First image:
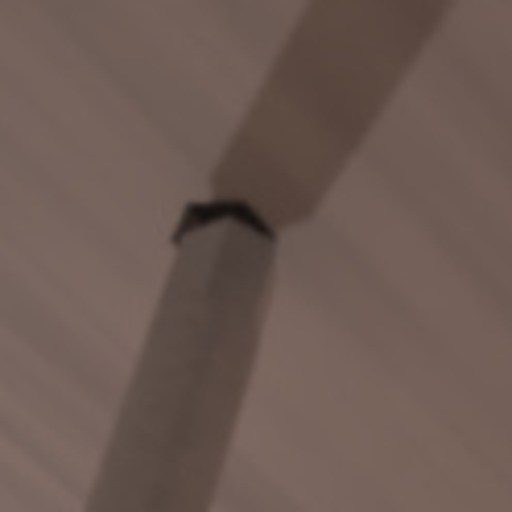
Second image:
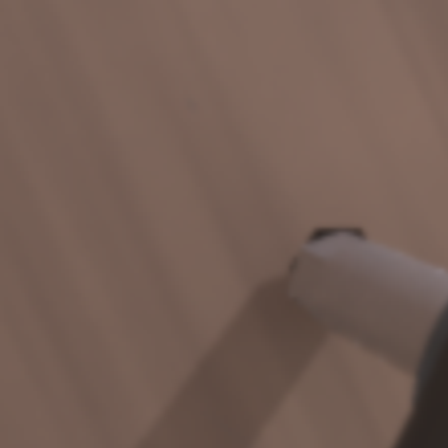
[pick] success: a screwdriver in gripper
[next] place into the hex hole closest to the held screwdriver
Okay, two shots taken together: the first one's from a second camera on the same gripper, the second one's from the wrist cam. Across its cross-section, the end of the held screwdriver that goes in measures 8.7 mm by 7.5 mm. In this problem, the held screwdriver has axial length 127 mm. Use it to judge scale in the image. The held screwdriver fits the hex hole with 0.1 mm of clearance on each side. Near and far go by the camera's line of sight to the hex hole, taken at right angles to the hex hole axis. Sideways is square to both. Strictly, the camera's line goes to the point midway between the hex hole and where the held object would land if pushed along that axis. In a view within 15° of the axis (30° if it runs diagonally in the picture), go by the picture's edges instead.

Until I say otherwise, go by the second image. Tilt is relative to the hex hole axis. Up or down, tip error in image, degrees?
Up 2.9°

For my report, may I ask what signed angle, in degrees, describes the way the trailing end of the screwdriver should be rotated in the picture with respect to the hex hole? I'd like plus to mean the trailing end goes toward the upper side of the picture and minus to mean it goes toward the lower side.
+2.9°

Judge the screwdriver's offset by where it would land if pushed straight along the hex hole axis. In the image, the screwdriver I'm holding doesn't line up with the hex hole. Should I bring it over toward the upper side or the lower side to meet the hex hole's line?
upper

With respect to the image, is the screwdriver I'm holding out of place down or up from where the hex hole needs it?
down

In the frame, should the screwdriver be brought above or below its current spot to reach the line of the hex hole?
Above

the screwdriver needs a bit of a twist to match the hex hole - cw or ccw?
cw

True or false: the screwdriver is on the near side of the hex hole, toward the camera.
True

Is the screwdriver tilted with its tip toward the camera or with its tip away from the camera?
It's tilted 2.2° with its tip toward the camera.

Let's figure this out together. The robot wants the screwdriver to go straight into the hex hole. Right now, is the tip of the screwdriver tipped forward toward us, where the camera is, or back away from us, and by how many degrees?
Forward toward us, 2.2 degrees.

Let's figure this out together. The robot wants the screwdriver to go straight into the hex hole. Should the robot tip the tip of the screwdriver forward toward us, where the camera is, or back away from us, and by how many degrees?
Back away from us, 2.2 degrees.
